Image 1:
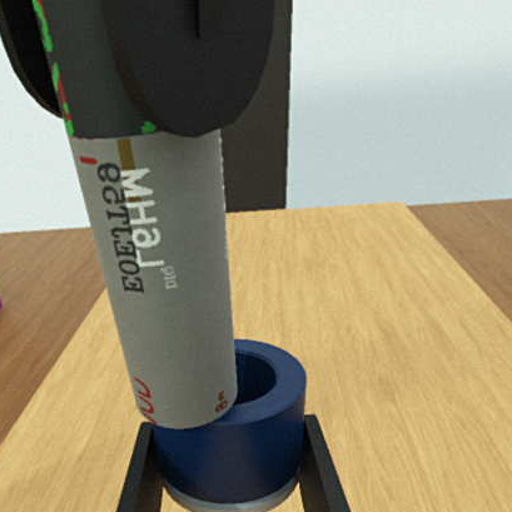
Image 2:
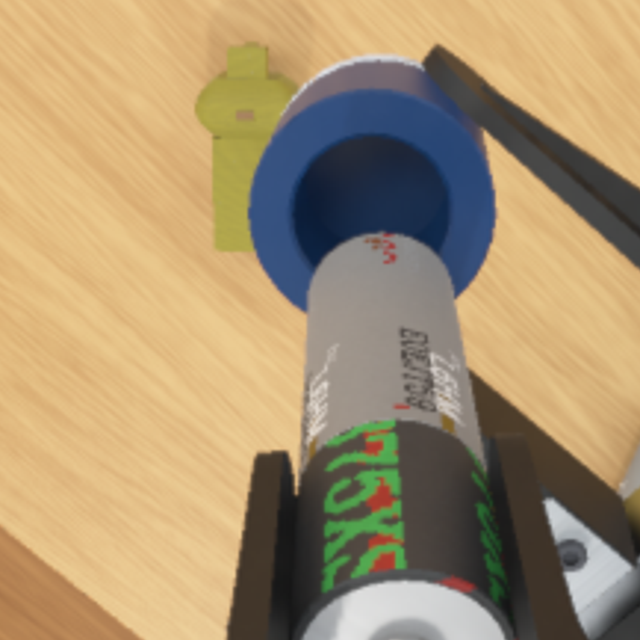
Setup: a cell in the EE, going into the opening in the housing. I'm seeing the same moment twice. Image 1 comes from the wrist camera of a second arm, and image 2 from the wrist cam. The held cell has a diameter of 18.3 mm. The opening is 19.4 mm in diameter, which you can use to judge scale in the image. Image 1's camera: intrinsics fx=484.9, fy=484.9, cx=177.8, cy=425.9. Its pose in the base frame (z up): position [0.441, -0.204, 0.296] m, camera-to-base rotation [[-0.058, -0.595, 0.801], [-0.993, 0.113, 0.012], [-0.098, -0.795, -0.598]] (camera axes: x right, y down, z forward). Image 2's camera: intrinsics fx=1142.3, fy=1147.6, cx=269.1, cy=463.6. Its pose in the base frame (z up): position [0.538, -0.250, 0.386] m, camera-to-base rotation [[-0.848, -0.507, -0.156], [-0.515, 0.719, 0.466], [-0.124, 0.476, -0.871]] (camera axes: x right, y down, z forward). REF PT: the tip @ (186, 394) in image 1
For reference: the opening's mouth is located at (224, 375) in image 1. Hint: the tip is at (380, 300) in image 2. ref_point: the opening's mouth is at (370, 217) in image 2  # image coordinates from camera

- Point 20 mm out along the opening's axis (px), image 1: (220, 272)
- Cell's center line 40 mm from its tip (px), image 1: (146, 147)
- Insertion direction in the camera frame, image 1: [0.10, 0.79, 0.60]
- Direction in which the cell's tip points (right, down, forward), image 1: [0.13, 0.72, 0.68]
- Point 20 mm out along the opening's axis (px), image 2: (362, 272)
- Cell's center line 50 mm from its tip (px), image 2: (395, 544)
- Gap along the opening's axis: 1.1 mm
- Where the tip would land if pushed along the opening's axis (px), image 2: (380, 297)
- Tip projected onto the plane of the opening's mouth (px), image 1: (186, 399)

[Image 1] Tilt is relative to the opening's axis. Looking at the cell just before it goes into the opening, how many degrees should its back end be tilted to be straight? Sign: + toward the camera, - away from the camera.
-6°

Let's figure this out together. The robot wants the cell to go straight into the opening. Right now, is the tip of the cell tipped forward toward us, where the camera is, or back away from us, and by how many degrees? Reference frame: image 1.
Back away from us, 6 degrees.

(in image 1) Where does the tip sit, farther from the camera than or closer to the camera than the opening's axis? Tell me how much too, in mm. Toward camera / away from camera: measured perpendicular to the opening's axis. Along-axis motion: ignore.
Closer, 7.3 mm

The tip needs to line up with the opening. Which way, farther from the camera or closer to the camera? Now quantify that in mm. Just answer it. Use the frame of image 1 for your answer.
Farther, 7.3 mm

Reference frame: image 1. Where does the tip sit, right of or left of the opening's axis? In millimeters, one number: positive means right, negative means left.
-7.4

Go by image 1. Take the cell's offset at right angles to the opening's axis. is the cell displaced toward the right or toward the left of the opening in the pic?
toward the left

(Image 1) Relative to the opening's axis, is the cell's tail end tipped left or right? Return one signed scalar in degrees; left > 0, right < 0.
+2

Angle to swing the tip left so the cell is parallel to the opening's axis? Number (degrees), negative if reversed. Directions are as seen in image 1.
+2
